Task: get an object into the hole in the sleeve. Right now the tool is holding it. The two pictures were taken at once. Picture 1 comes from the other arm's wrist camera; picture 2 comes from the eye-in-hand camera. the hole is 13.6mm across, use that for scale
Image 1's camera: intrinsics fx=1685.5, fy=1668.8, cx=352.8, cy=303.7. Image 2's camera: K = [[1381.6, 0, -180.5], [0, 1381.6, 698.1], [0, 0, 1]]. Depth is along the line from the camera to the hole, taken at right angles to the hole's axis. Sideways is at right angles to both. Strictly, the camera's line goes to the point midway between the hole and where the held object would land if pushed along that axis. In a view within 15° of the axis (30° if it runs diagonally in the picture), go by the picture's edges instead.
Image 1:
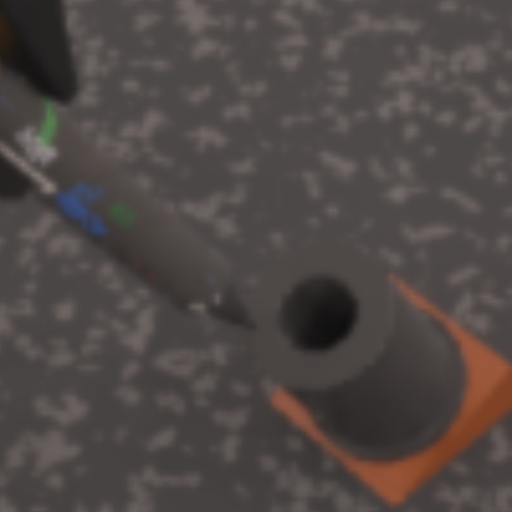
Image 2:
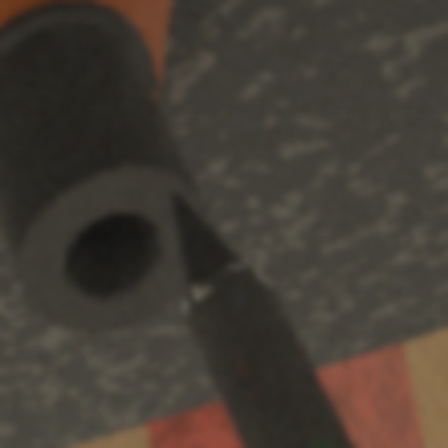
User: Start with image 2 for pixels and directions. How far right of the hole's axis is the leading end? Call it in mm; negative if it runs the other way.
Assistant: 10.2
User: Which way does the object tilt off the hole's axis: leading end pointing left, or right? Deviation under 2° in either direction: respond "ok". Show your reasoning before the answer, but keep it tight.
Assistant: Leading end at (175, 196)
30 mm back along its center line: (245, 339)
If it were straight, that would be at (239, 341)
The difference has a component of 6.2 px right
At about 8.88 px/mm, that's 6.2 / 8.88 = 0.7 mm
Its tail end leans asin(0.7 / 30) = 1° that way, so its leading end points left
Final answer: ok
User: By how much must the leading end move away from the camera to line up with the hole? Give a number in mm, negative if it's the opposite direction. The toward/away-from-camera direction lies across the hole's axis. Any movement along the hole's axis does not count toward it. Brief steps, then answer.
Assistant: Image 2: leading end at (175, 196), hole at (114, 256)
Image 1: leading end at (253, 327), hole at (316, 313)
Let g be the gap along the axis, d the offset away from image 2's camera, and s the offset to the right in image 2
s ≈ 10.2 mm
In image 2 it looks -3.9 mm out along the axis: 0.64 g + 0.77 d - 0.03 s = -3.9
In image 1 it looks 9.1 mm across the axis (down is positive): -0.87 d + 0.49 s = 9.1
Solving: g = 0.1 mm, d = -4.7 mm
Final answer: 4.7
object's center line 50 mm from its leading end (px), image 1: (118, 214)
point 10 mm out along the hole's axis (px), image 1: (296, 293)
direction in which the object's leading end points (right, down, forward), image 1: [0.33, 0.33, 0.88]
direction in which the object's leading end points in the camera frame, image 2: [-0.12, -0.79, 0.60]
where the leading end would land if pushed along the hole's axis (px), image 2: (175, 196)
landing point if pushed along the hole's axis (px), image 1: (253, 327)
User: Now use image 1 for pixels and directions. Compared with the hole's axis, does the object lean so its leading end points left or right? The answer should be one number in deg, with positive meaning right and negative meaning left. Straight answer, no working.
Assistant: 1
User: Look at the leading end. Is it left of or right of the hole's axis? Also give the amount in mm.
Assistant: left, 11.2 mm
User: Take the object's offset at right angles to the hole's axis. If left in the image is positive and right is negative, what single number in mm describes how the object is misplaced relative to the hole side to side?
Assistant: +11.2 mm
